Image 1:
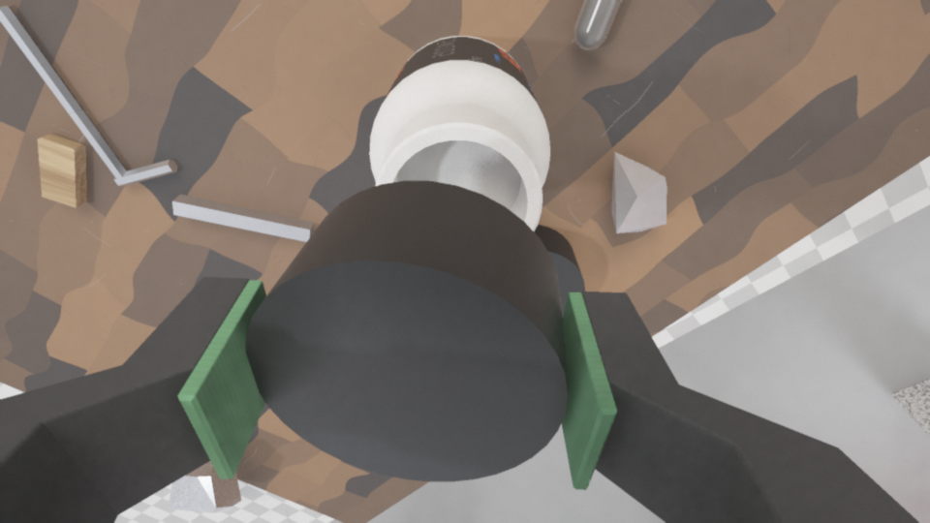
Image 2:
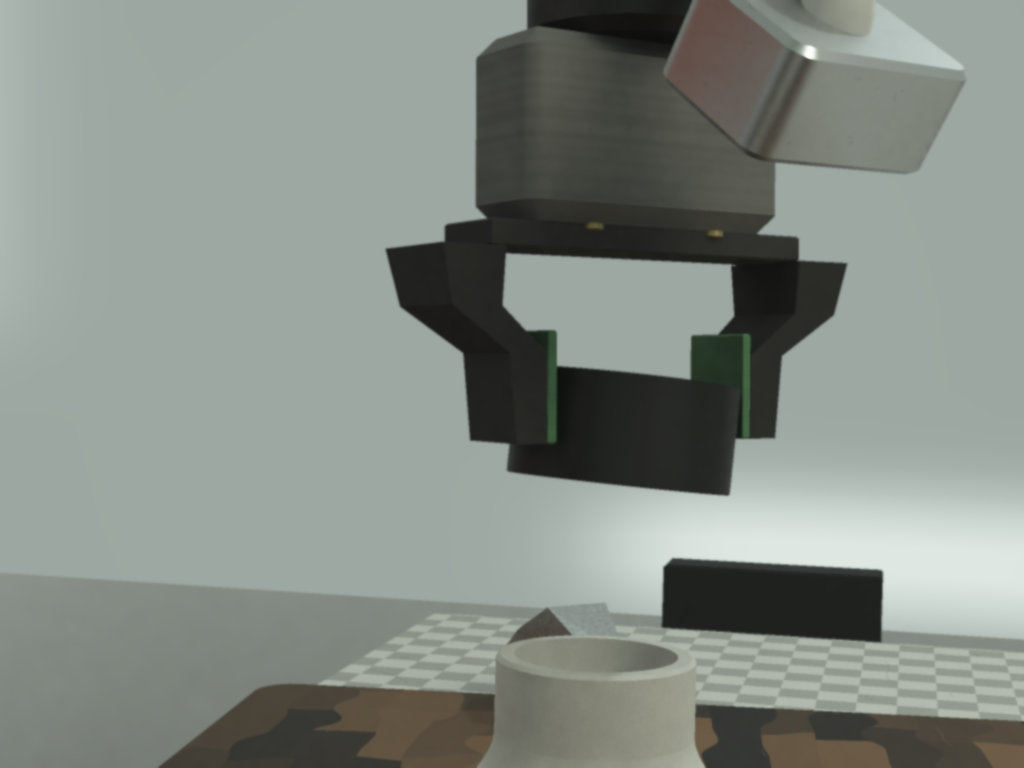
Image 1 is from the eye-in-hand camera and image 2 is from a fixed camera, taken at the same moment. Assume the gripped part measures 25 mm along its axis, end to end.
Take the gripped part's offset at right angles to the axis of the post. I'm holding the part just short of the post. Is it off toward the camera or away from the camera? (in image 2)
It's off away from the camera.
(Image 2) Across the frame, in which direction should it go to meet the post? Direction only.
left
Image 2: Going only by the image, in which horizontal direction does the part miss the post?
Rightward
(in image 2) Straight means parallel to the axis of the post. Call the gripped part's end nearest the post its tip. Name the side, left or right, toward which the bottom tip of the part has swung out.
left
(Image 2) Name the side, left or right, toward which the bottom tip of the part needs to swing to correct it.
right
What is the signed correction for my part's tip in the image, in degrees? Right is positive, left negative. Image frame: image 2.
4.7°
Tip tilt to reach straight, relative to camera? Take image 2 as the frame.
4.9° away from the camera.
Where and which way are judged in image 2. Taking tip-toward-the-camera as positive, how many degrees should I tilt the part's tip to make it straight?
-4.9 degrees
